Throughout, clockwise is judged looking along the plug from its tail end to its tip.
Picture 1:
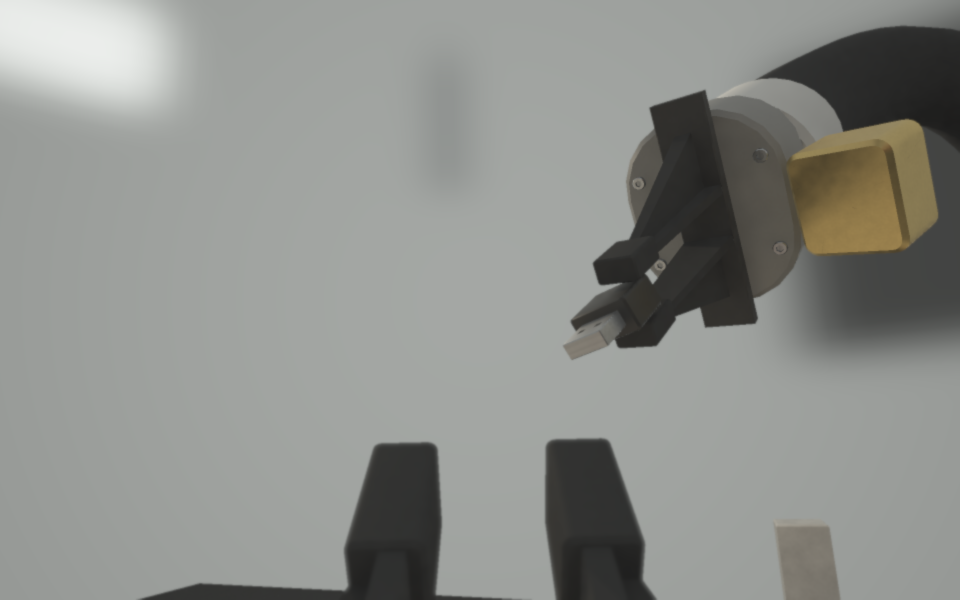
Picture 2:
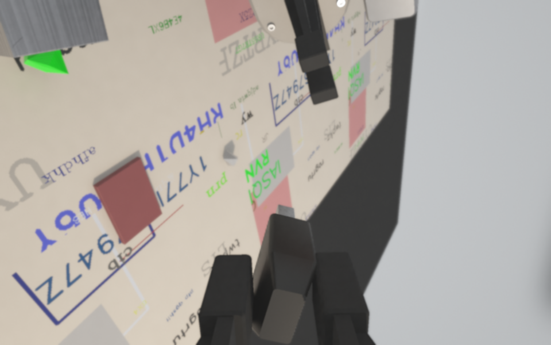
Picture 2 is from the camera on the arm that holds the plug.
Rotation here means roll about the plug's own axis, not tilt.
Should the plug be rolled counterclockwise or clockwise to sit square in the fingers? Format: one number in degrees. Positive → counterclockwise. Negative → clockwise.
16.4
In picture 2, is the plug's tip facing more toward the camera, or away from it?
Away
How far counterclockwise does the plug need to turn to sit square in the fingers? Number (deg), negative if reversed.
16.4
